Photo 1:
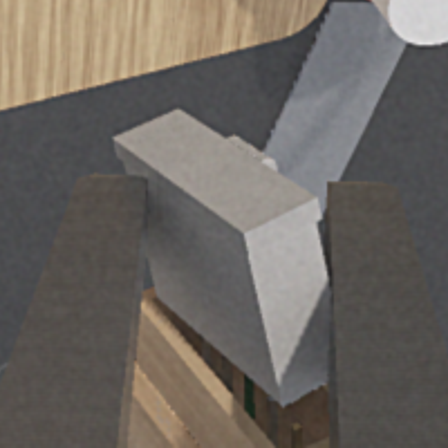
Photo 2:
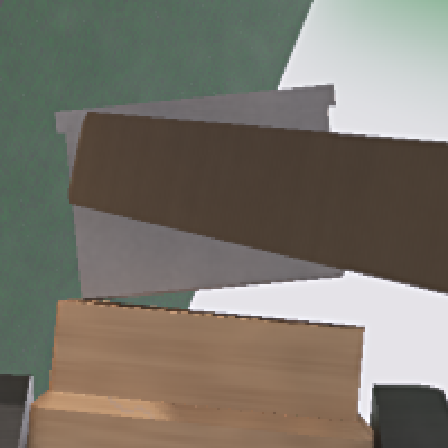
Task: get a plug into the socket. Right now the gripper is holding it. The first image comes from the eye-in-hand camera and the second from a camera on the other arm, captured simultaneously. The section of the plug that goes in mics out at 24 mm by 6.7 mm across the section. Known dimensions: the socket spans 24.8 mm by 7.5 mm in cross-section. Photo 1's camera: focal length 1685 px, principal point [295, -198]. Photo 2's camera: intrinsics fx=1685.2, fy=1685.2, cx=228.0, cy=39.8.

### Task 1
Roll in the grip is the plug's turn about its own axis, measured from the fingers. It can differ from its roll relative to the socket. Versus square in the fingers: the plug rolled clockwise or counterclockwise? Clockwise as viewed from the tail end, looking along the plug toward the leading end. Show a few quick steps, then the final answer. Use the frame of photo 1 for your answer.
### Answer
Across its leading end, its midline runs from [216, 350] to [278, 318]
Square in the fingers, that would run from [212, 340] to [283, 327]
So it's rolled about 31° counterclockwise
Answer: Counterclockwise
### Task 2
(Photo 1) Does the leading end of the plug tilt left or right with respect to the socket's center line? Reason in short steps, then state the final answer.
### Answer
Leading end at [247, 334]
10 mm back along its center line: [225, 239]
If it were straight, that would be at [245, 243]
The difference has a component of 20.0 px left
At about 11.15 px/mm, that's 20.0 / 11.15 = 1.8 mm
Its tail end leans asin(1.8 / 10) = 10° that way, so its leading end points right
Answer: Right
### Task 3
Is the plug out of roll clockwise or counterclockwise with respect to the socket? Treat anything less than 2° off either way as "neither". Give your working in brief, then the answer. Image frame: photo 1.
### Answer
Across its leading end, its midline runs from [216, 350] to [278, 318]
Matched to the socket, that would run from [216, 350] to [278, 318]
So it's rolled about 0°
Answer: neither
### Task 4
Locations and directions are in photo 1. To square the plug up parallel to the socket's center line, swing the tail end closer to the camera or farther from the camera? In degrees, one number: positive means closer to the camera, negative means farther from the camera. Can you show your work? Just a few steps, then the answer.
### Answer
If it were straight, the plug would be seen about 51° from end-on
It's seen about 58° from end-on
Its tail end leans 58 - 51 = 7° farther from the camera, so its leading end points closer to the camera
Answer: 7
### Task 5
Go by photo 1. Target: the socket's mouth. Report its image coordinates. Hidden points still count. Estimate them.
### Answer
[248, 358]
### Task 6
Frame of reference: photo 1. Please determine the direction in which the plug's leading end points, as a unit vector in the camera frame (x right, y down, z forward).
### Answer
[0.19, 0.94, 0.27]
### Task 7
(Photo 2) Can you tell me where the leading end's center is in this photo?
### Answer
[215, 285]
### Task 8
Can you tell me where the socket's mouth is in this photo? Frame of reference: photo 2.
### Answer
[214, 313]
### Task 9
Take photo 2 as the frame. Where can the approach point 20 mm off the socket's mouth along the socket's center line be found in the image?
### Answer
[234, 98]
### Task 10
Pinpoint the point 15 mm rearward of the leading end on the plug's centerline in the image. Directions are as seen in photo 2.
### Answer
[199, 123]
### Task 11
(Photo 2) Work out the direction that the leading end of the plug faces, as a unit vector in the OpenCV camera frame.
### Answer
[0.10, 0.99, -0.04]
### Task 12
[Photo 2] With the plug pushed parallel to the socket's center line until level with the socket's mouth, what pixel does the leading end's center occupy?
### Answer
[213, 313]
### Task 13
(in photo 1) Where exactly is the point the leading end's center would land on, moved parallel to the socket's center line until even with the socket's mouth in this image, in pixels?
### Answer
[248, 357]
